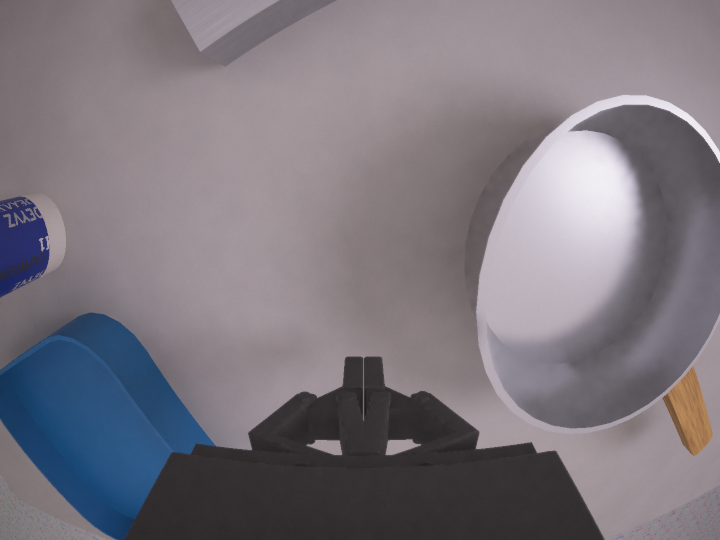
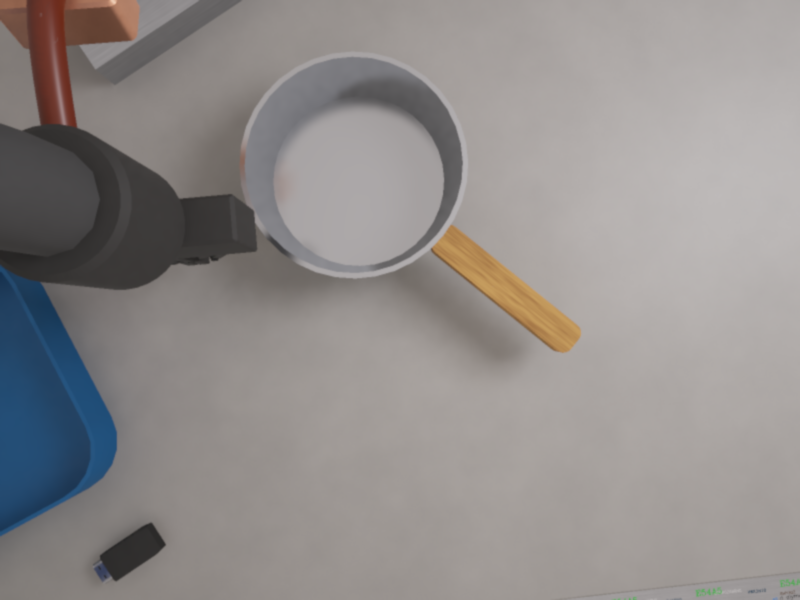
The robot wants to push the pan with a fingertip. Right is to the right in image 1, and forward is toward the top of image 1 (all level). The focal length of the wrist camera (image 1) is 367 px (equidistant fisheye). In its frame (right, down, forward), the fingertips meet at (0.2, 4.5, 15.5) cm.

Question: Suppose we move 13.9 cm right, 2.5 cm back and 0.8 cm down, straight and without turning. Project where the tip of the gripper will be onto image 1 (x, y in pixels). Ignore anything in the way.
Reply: (606, 386)

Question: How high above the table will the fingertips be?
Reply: 2.2 cm

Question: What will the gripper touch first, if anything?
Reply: The pan
